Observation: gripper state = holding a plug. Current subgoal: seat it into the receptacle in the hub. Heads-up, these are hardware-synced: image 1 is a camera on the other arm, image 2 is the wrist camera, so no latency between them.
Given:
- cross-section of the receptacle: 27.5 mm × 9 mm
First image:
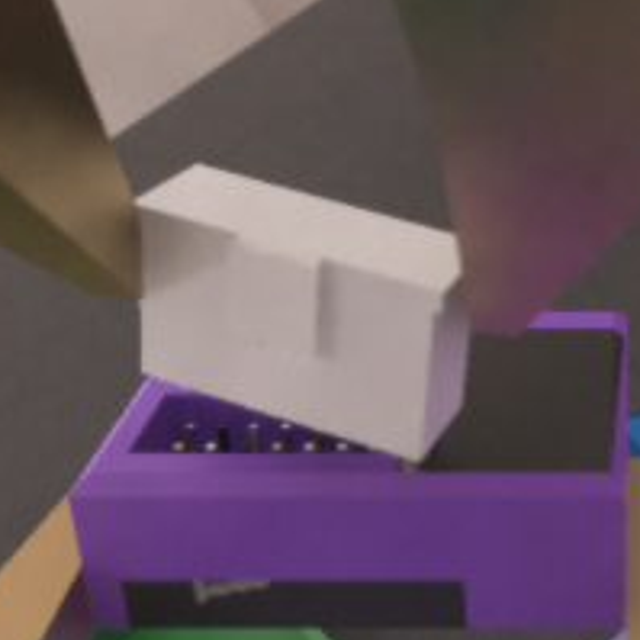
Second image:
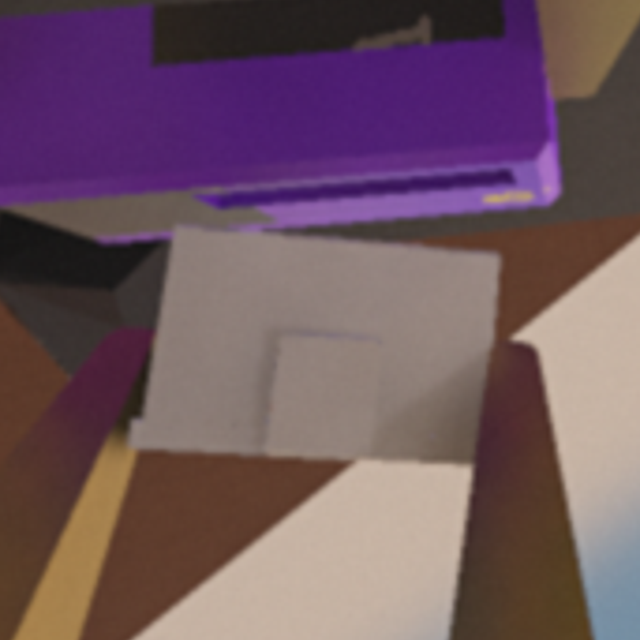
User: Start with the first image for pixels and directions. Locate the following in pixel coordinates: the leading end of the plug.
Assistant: [302, 392]
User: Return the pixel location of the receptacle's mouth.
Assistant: [295, 422]
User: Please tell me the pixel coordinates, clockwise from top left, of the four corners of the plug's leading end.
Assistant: [141, 375], [200, 328], [461, 409], [419, 465]
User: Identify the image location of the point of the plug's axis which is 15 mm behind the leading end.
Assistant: [310, 244]
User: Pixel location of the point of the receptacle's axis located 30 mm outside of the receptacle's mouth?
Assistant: [260, 120]
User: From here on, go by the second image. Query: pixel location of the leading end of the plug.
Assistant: [337, 243]
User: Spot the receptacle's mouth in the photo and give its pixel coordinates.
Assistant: [360, 189]
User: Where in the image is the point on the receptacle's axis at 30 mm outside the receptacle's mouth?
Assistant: [368, 561]
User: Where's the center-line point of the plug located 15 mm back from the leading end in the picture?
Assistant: [314, 429]
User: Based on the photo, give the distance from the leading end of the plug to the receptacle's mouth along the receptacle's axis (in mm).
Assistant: 5 mm
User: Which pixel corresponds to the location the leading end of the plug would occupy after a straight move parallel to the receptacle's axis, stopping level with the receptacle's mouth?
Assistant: [336, 187]
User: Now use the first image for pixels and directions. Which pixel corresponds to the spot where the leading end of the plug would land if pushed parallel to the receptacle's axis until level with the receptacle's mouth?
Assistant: [307, 437]
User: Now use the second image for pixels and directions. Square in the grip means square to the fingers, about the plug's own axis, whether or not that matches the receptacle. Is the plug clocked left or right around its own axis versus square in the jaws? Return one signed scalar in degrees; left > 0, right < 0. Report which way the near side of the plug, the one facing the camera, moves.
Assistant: -17
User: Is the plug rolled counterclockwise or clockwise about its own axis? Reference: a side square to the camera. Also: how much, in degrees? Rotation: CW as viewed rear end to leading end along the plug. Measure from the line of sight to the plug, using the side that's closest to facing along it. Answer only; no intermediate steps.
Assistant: clockwise, 5°
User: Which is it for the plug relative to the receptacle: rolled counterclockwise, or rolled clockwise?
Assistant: clockwise
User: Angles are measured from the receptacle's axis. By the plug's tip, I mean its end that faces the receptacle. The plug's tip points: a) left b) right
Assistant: b
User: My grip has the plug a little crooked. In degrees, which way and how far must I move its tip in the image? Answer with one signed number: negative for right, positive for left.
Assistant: 8°
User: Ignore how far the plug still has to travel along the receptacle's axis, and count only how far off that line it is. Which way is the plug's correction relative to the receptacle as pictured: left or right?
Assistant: Right
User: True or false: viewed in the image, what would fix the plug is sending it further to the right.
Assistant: True
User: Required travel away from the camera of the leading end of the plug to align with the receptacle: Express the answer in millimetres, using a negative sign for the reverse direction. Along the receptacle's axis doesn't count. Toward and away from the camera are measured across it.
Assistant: 2
